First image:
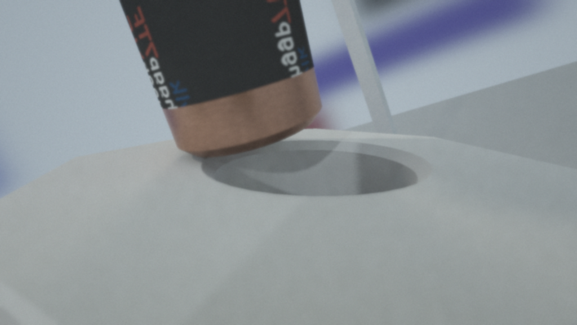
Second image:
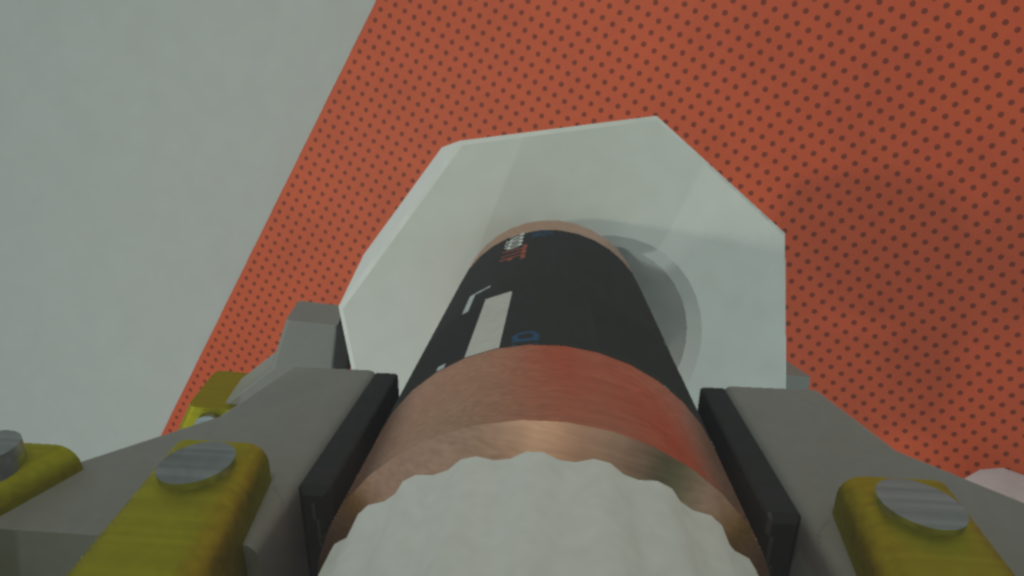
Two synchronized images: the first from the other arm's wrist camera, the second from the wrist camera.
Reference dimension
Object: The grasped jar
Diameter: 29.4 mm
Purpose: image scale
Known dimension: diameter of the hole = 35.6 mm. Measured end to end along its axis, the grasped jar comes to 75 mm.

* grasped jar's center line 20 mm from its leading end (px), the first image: (221, 27)
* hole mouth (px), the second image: (600, 343)
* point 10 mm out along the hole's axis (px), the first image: (314, 102)
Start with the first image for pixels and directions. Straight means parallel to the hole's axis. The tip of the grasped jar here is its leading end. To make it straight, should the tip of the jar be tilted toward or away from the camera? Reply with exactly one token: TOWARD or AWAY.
TOWARD
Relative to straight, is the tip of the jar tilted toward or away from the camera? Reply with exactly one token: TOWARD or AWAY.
AWAY
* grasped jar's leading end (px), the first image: (252, 131)
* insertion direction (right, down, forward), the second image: [-0.17, -0.22, 0.96]
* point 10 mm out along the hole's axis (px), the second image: (620, 362)
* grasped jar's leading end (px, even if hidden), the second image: (549, 304)
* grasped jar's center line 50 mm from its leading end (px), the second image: (542, 503)
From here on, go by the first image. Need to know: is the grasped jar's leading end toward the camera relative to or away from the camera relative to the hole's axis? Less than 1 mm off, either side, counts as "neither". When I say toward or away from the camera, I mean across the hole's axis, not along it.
away
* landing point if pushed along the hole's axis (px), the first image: (253, 150)
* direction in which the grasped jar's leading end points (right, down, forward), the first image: [0.24, 0.91, 0.34]
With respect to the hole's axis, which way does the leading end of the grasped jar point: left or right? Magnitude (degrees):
right, 14 degrees
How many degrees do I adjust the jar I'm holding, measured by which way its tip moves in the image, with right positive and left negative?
-14°
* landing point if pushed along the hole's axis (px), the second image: (543, 298)
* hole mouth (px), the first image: (313, 158)
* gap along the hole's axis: 4 mm
